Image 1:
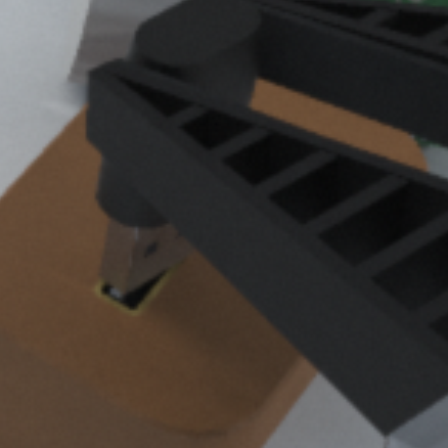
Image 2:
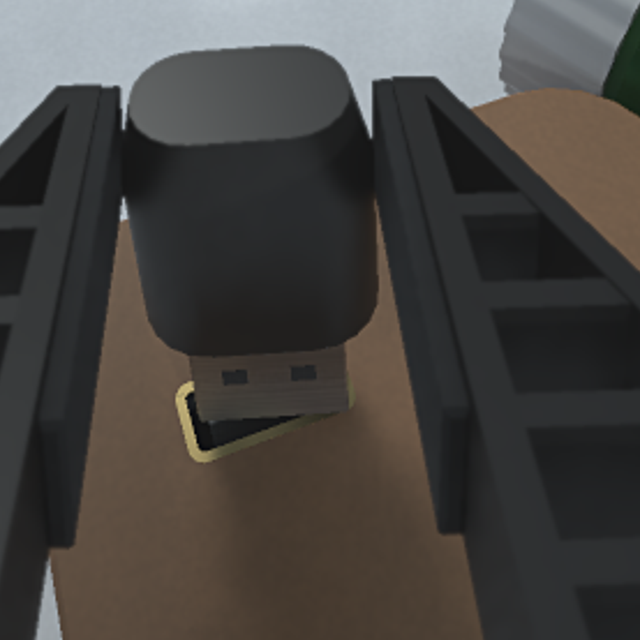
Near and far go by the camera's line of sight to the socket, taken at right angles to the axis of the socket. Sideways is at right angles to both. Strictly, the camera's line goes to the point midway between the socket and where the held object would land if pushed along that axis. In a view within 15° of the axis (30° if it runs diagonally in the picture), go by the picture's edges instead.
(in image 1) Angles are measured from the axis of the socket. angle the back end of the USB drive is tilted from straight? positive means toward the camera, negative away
-4°
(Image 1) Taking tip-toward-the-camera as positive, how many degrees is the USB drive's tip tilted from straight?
4 degrees
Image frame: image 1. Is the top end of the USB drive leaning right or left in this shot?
Left.
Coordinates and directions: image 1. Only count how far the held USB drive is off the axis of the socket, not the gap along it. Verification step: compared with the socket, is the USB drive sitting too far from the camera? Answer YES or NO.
YES
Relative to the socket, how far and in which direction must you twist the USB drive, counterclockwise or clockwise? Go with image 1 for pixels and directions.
Twist it 16° counterclockwise.
